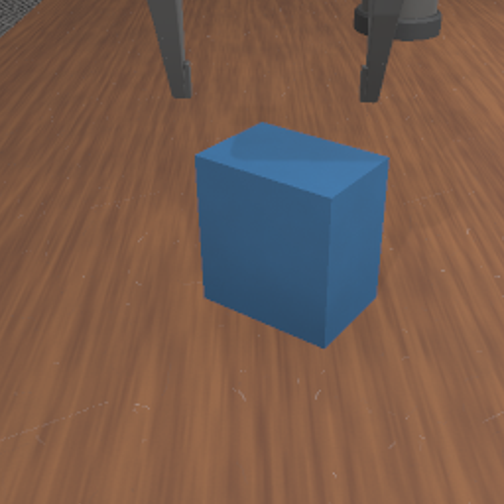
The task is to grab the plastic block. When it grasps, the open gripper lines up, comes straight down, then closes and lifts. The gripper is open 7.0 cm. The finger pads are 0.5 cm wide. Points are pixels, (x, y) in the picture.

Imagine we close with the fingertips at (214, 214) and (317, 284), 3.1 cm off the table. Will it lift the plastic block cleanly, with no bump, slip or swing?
No
